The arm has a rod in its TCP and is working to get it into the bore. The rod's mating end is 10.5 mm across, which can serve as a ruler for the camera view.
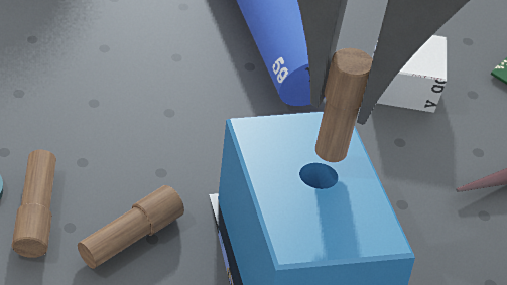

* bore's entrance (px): (318, 175)
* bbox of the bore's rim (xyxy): [299, 162, 338, 189]
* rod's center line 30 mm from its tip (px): (347, 84)
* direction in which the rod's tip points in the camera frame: [-0.03, 0.70, 0.71]
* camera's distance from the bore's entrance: 37.9 cm
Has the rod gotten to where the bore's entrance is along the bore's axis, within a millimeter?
no
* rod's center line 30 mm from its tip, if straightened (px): (344, 78)
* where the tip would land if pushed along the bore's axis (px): (327, 166)
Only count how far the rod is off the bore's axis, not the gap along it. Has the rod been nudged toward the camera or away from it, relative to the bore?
Away from it
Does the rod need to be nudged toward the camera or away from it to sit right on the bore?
Toward it
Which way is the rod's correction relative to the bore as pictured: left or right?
Left
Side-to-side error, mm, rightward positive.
2 mm
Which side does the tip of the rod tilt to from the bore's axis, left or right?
left
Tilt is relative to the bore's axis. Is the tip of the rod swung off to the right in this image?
No.
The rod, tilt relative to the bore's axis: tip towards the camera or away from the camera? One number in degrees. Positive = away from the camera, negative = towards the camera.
5.1
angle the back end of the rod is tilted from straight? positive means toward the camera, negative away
+5.1°
